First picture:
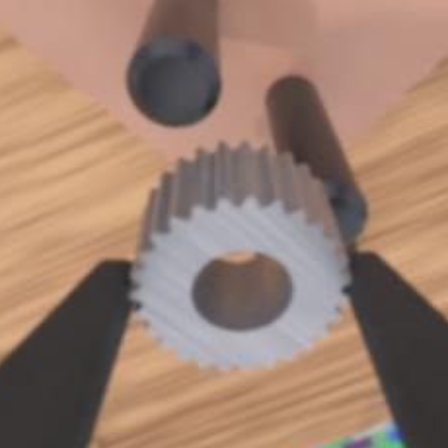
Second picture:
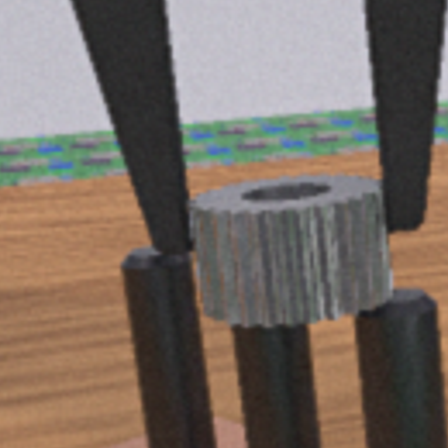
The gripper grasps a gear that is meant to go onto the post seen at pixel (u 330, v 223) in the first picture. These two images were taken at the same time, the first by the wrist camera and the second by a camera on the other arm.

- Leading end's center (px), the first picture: (238, 226)
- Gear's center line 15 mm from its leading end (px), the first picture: (242, 281)
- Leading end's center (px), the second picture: (298, 300)
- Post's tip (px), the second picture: (394, 294)
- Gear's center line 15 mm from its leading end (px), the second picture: (288, 209)
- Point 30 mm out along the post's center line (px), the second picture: (377, 108)
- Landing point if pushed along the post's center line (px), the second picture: (298, 301)
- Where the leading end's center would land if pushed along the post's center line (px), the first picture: (238, 225)
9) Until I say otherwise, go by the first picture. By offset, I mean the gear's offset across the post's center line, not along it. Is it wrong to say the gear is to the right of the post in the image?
Yes
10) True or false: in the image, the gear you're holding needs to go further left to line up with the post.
False
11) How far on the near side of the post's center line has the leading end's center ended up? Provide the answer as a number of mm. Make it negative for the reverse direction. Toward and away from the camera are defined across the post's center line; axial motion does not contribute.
3.1
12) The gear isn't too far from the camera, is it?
No, it isn't.
